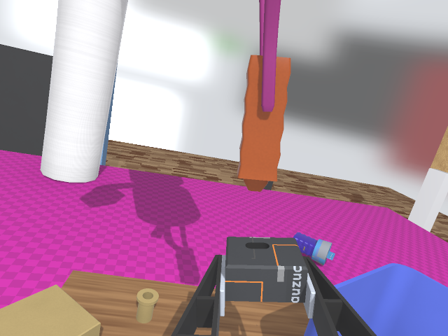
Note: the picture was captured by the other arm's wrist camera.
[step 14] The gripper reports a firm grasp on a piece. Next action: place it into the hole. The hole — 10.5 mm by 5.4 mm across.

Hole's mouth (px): (257, 245)
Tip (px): (254, 190)
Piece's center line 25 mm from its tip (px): (261, 126)
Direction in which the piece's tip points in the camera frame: [-0.08, 0.97, 0.22]
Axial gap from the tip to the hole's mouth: 27.3 mm
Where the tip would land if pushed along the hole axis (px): (252, 251)
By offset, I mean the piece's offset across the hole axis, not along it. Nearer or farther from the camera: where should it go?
farther
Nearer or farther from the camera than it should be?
nearer
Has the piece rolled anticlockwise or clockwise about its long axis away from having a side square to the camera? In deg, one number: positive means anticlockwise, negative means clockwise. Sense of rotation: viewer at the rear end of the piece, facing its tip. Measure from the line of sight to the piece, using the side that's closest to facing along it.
5
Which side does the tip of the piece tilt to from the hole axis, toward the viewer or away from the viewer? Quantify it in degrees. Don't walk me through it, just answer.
Toward, 4°
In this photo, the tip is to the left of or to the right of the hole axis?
Left
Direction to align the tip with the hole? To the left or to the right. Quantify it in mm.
Right, 1.9 mm
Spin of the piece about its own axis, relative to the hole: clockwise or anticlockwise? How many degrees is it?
0°
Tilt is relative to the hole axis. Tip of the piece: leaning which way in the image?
Left
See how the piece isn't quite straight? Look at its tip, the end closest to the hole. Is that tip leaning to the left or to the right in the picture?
Left
